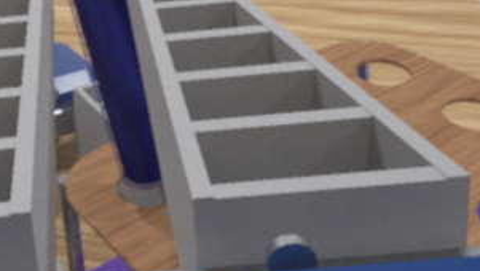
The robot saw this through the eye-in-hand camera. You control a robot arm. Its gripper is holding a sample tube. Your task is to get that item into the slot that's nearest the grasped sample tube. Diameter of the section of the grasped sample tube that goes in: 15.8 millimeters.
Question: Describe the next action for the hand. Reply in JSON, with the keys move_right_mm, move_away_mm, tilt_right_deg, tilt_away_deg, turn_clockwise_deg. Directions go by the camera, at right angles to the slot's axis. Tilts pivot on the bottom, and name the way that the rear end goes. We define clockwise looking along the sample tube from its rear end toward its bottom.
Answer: {"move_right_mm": -1.1, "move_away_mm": 7.9, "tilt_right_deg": 9, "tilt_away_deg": 1, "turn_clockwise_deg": 0}
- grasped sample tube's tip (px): (149, 172)
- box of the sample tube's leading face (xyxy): [123, 155, 174, 189]
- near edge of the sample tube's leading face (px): (150, 188)
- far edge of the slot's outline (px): (145, 167)
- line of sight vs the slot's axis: 53 degrees
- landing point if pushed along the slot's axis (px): (152, 204)
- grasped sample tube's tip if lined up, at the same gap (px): (143, 154)
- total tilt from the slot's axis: 9 degrees
